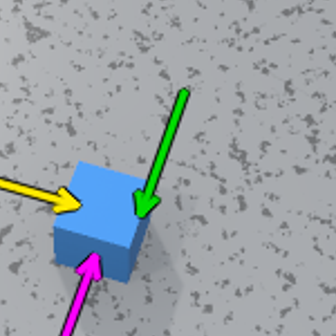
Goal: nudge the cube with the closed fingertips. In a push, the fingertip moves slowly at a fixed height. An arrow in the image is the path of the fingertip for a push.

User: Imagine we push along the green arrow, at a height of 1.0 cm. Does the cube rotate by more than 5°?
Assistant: Yes
